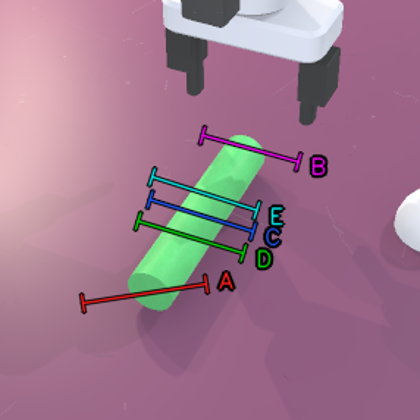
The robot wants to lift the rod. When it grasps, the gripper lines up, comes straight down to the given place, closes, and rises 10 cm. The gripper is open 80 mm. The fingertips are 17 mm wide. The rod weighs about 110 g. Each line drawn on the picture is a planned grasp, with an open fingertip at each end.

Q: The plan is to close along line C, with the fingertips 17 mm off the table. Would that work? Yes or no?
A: Yes
